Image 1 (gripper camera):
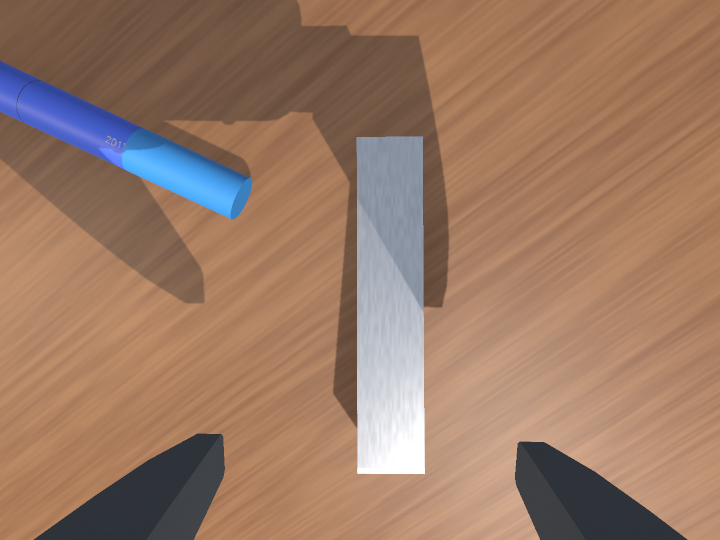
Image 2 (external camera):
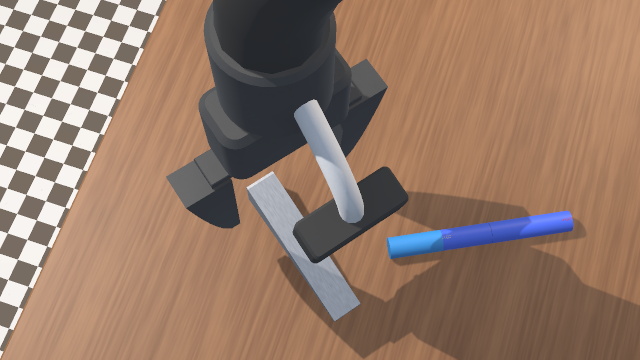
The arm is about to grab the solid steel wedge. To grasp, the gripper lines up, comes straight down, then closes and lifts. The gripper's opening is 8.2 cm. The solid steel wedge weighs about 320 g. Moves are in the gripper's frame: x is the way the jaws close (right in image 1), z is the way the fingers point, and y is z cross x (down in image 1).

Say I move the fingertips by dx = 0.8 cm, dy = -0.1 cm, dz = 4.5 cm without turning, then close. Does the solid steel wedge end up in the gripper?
Yes.
